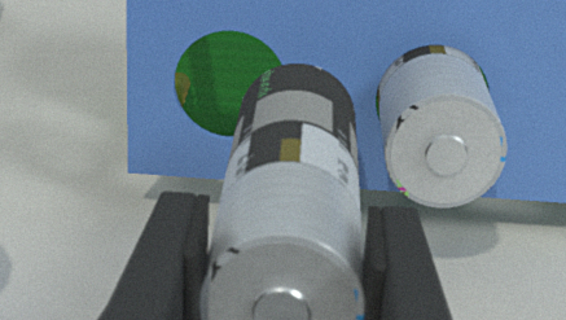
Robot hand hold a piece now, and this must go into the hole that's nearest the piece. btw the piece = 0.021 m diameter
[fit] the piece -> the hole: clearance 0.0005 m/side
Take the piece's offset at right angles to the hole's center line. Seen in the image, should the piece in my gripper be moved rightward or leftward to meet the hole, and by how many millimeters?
Leftward, 13 mm
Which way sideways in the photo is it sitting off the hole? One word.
right
